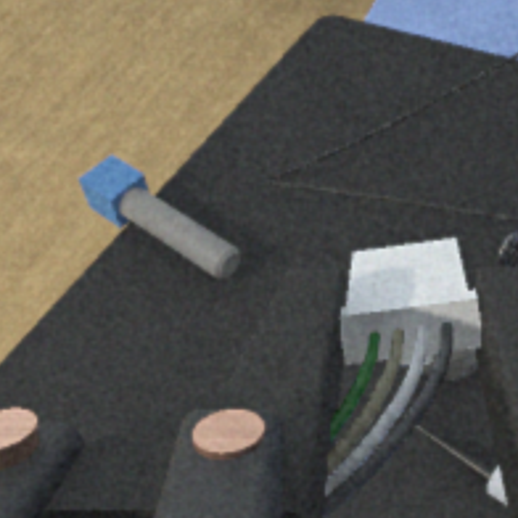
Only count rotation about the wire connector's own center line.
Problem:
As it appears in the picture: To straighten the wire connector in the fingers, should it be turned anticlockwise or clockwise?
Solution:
clockwise
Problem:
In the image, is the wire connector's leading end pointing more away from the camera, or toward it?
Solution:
away
